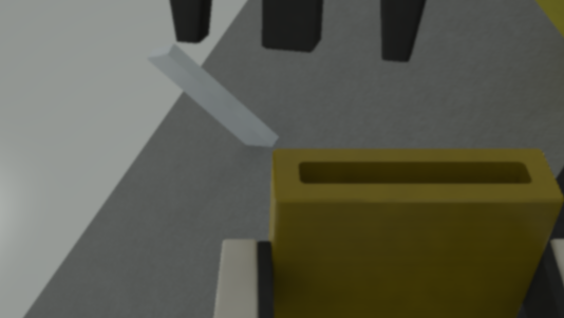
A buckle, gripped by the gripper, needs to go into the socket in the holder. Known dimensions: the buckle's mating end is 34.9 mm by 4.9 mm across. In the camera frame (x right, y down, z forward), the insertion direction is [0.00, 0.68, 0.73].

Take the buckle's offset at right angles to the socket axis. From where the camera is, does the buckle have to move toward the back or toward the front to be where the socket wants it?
back
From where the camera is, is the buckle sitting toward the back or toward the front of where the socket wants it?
front
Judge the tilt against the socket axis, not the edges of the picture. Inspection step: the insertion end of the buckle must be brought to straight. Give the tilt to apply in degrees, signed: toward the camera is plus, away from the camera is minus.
-11°
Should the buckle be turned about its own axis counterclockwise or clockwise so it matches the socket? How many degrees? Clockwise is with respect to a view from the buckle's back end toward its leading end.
Counterclockwise, 17°
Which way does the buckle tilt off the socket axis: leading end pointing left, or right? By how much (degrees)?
Right, 2°
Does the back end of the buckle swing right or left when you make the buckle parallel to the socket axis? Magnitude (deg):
Right, 2°
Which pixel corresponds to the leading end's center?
(291, 46)
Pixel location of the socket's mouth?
(413, 172)
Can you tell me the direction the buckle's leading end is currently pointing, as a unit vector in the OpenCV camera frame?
[0.01, 0.81, 0.59]
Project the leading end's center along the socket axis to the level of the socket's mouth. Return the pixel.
(284, 176)
